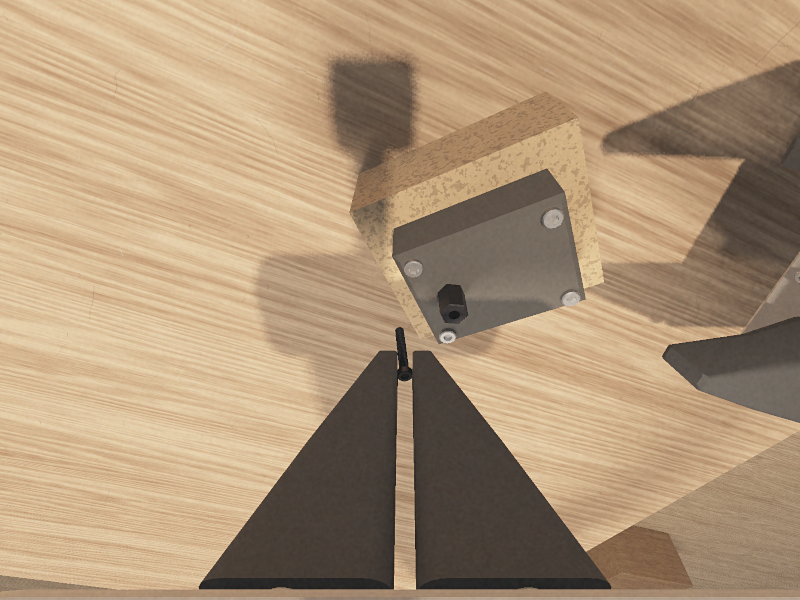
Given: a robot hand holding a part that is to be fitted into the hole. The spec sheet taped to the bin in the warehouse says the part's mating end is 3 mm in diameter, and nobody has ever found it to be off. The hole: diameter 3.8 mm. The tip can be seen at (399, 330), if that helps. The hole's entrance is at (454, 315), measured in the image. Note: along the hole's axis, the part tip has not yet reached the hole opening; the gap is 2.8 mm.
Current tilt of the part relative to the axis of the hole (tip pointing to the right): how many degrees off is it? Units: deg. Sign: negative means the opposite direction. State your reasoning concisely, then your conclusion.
Tip at (399, 330)
20 mm back along its center line: (404, 375)
If it were straight, that would be at (398, 375)
The difference has a component of 6.4 px to the right
At about 3.4 px/mm, that's 6.4 / 3.4 = 1.9 mm
Its rear end leans asin(1.9 / 20) = 5° that way, so its tip points to the left
Answer: -5
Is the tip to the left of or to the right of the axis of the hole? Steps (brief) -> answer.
Tip at (399, 330), hole at (454, 315)
Gap along the axis ≈ 2.8 mm
Pushed straight in, it lands at (399, 324)
Its miss has a component of 55.2 px to the left
Scale that way ≈ 3.0 px/mm
Offset = 55.2 / 3.0 = 18.4 mm
Answer: Left
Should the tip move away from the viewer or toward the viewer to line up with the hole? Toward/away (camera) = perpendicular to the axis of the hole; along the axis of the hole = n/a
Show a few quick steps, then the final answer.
Tip at (399, 330), hole at (454, 315)
Gap along the axis ≈ 2.8 mm
Pushed straight in, it lands at (399, 324)
Its miss has a component of 6.3 px away from the viewer
Scale that way ≈ 2.27 px/mm
Offset = 6.3 / 2.27 = 2.8 mm
Answer: Toward
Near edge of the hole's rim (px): (454, 310)
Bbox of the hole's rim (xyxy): [448, 310, 459, 319]
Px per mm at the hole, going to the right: 3.0
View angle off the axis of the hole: 41 degrees
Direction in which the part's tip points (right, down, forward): [-0.09, -0.62, 0.78]
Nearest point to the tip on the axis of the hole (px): (455, 320)
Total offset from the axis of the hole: 18.6 mm
